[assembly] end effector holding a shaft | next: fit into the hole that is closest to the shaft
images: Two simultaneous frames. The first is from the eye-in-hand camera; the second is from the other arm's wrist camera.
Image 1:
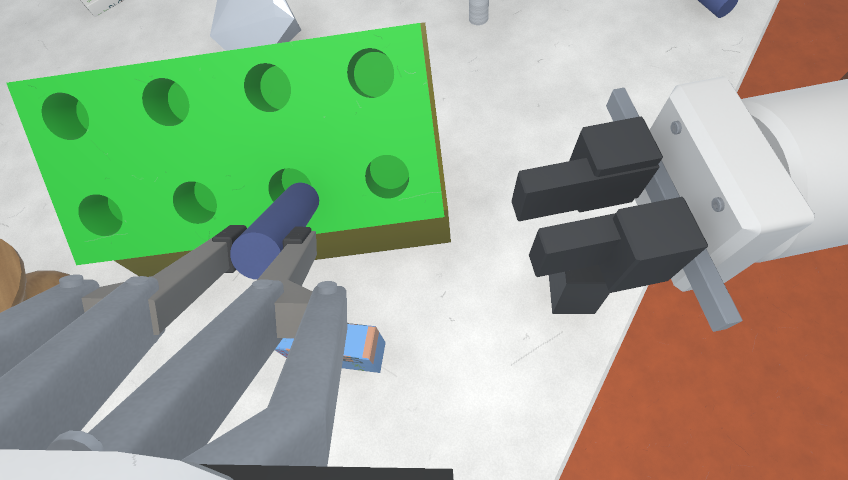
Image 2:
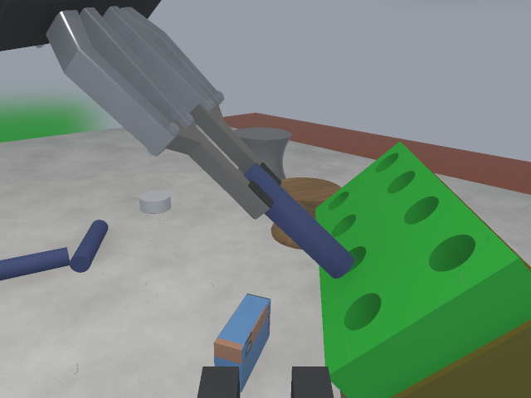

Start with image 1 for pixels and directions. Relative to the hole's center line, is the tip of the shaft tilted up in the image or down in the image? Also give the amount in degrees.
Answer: up, 1°
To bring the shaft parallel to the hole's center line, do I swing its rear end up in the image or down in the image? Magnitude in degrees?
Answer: up, 1°
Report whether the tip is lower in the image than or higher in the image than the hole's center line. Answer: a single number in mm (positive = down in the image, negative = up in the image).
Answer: +4.0
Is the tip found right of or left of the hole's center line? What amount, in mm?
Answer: right, 5.2 mm
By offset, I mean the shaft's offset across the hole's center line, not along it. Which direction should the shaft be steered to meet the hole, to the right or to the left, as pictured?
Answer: It should be steered to the left.
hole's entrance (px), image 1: [290, 190]
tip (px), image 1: [301, 199]
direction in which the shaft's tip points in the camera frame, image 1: [-0.05, -0.33, 0.94]
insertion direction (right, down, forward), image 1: [-0.01, -0.31, 0.95]
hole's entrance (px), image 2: [351, 260]
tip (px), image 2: [342, 266]
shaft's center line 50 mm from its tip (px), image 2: [276, 203]
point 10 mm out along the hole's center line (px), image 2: [339, 247]
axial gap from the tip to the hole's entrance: 2.1 mm
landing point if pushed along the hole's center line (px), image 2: [345, 269]
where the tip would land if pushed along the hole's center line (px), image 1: [302, 198]
